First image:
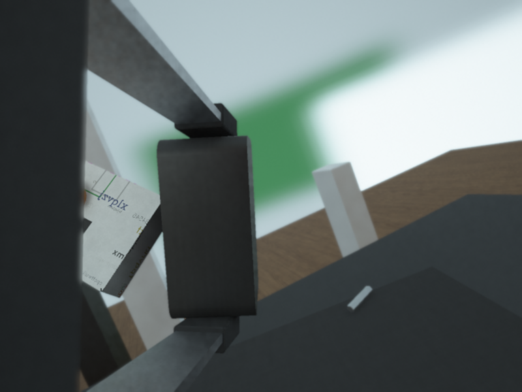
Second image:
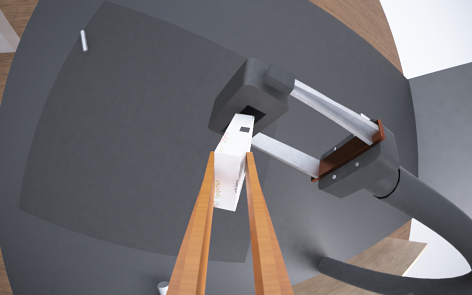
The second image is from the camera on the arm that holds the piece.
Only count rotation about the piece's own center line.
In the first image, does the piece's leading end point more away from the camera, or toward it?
Toward

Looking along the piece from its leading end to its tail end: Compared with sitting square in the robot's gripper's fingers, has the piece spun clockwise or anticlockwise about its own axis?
Anticlockwise

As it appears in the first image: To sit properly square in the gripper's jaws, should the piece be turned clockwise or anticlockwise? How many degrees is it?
Clockwise, 3.2 degrees
